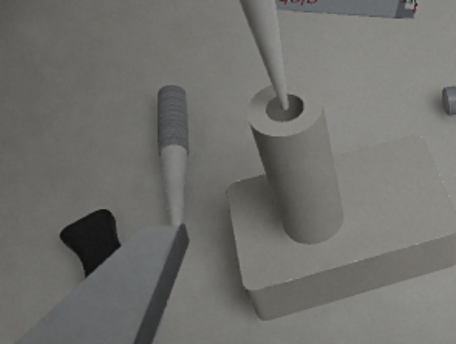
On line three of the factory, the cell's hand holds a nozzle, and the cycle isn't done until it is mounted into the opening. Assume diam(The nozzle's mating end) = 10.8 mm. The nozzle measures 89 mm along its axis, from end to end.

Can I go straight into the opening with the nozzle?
Yes. It's lined up and straight, so push it straight in.
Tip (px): (284, 107)
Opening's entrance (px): (284, 107)
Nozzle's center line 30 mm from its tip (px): (264, 27)
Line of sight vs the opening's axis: 45°
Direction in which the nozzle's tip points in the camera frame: [0.04, 0.63, 0.78]
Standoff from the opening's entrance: 0.1 mm
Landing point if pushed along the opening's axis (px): (284, 107)
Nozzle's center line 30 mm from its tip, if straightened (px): (264, 27)
